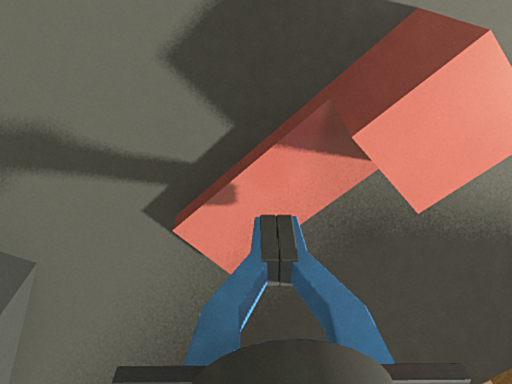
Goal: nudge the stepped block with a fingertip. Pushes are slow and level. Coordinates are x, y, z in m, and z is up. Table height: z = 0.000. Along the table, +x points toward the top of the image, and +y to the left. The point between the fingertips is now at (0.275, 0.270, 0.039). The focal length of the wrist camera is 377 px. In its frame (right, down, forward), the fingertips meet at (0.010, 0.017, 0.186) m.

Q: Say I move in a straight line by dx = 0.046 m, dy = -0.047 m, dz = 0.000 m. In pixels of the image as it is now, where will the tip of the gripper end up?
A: (388, 141)

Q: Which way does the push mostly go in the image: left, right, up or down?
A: right

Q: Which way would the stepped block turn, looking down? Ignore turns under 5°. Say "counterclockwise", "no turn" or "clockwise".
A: no turn

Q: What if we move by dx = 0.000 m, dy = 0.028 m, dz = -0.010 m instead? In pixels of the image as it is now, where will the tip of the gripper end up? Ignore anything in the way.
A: (219, 214)

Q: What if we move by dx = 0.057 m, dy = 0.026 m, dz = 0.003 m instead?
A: (217, 119)
